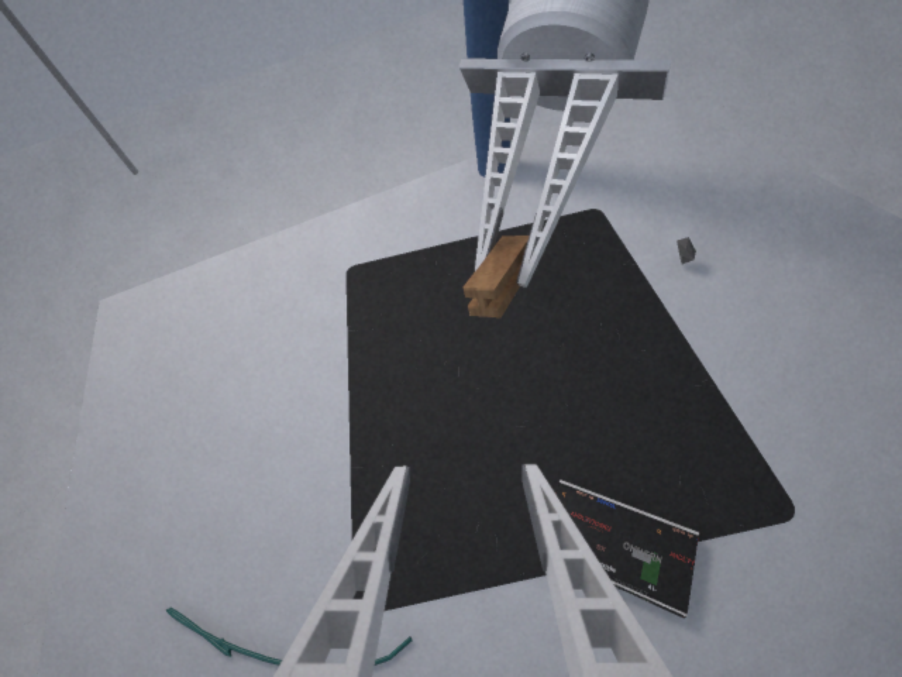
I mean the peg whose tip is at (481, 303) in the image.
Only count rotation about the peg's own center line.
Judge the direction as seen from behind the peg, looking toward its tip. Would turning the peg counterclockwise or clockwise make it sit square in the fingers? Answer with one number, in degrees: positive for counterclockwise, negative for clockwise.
11

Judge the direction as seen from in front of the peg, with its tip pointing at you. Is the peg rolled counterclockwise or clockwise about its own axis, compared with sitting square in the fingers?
counterclockwise
